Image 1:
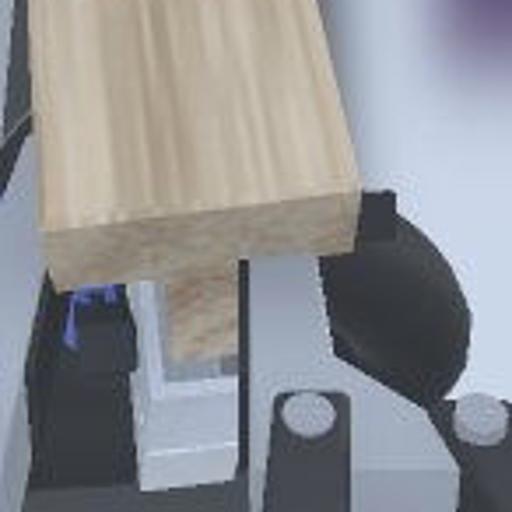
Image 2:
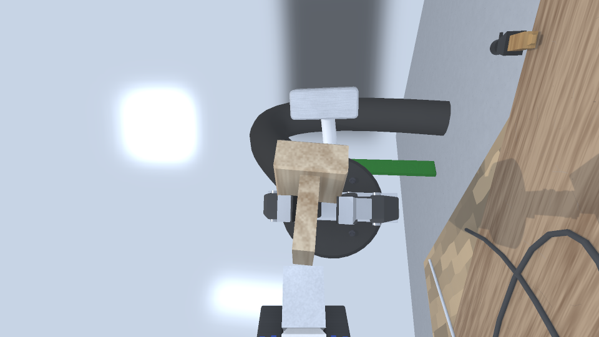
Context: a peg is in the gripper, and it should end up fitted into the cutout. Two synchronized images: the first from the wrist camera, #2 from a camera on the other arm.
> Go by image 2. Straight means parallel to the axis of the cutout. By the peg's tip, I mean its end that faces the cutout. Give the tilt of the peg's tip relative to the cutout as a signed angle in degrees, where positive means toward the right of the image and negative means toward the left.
-6°

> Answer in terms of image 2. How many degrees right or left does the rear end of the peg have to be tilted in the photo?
6° left.
